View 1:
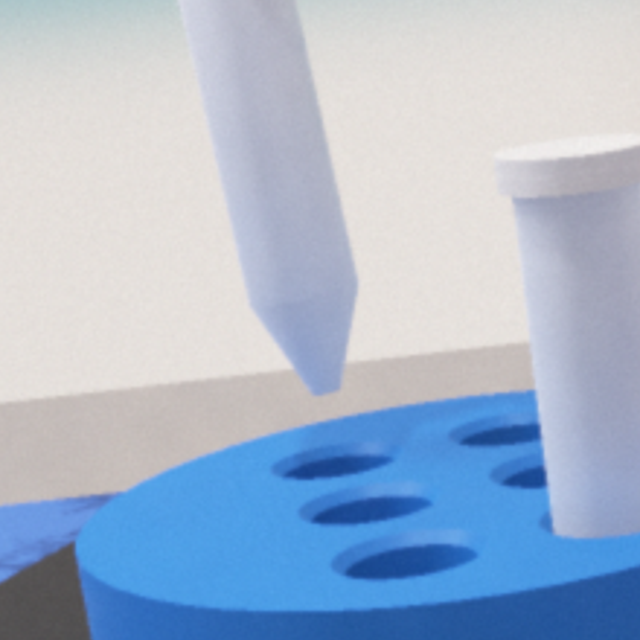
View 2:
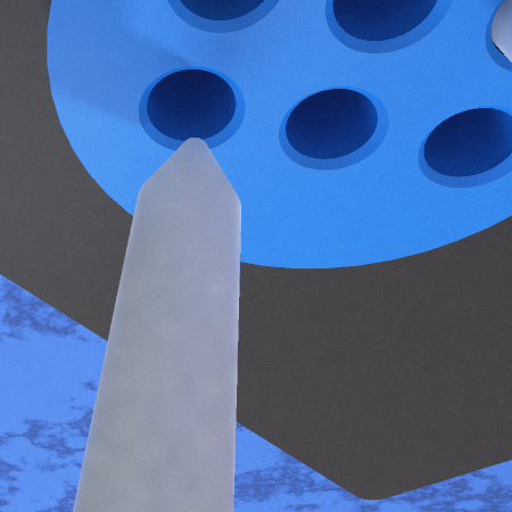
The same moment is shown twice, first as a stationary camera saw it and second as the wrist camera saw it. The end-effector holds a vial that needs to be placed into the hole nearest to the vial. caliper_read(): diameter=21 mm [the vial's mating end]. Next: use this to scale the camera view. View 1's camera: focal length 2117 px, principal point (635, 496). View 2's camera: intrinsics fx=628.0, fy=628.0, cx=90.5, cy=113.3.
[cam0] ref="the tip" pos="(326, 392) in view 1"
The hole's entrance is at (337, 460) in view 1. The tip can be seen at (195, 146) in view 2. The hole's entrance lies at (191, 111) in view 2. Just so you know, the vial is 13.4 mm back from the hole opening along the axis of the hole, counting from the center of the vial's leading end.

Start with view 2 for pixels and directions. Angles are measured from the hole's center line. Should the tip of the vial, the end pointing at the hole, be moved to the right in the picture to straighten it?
No

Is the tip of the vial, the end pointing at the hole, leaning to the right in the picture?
Yes

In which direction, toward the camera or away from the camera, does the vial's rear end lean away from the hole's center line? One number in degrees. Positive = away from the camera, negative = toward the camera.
1.0
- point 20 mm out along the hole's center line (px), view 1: (321, 358)
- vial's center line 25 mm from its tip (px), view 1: (297, 262)
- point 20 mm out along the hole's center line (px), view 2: (196, 165)
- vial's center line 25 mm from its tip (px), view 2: (185, 229)
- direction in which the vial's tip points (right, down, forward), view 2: [0.20, -0.61, 0.77]
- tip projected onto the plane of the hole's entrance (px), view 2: (191, 111)
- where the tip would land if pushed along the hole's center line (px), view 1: (337, 460)
